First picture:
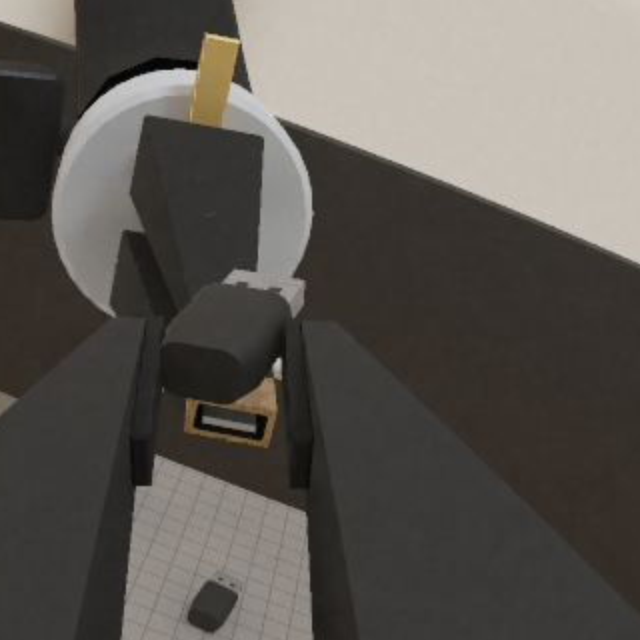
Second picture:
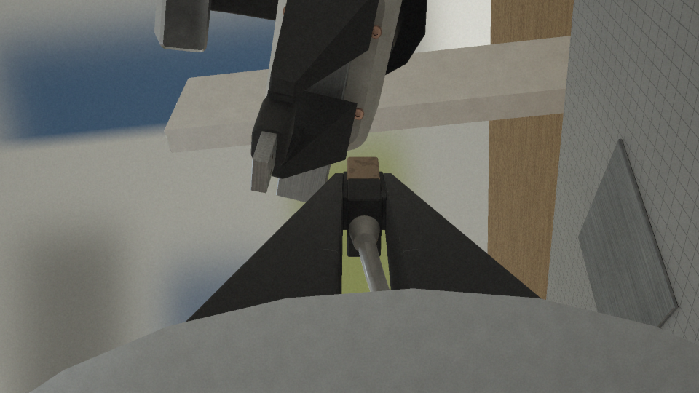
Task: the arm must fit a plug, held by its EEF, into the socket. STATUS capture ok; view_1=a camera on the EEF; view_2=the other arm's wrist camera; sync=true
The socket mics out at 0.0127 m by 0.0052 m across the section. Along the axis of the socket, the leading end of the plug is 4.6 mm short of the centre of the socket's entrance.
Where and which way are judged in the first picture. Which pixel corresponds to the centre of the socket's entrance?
(230, 422)

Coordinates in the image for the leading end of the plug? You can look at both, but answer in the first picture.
(268, 286)

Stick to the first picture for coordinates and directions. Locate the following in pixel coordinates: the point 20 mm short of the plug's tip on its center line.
(228, 337)

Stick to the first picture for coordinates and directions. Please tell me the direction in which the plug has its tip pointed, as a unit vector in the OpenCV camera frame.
[0.35, -0.39, 0.85]

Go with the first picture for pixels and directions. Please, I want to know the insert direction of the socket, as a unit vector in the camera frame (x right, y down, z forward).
[0.03, -0.37, 0.93]

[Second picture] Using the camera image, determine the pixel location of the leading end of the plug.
(259, 177)

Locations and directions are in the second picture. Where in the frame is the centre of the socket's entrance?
(362, 183)

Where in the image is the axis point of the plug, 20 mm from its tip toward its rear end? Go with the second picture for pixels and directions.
(274, 129)

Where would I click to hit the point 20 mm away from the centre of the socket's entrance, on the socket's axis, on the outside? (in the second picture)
(361, 153)

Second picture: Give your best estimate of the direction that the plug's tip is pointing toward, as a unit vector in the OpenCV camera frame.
[-0.11, 0.71, -0.70]

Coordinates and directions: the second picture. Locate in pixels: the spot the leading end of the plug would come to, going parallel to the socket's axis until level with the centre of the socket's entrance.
(257, 184)

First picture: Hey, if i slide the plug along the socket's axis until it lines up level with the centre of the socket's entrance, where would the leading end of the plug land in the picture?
(267, 277)

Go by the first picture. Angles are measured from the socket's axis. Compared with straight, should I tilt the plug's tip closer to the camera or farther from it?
Farther from the camera.

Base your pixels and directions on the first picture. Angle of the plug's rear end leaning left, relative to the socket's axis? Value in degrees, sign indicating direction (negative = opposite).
19

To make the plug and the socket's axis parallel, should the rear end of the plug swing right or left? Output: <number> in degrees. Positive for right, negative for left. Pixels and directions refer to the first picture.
19

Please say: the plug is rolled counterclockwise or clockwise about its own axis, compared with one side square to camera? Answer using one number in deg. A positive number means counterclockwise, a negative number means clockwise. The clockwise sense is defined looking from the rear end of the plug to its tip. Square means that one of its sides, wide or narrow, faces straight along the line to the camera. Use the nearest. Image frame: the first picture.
32

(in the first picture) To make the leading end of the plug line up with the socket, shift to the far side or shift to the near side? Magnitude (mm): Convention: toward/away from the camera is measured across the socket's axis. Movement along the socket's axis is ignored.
26.6 mm to the far side

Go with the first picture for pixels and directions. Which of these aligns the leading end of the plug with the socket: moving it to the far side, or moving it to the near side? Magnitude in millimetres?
26.6 mm to the far side

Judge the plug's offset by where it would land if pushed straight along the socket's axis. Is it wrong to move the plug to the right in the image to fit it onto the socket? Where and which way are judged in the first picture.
Yes

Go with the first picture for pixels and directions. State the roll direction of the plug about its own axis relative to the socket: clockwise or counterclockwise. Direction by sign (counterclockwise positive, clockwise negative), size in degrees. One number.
10

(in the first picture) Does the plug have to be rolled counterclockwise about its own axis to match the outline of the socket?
No
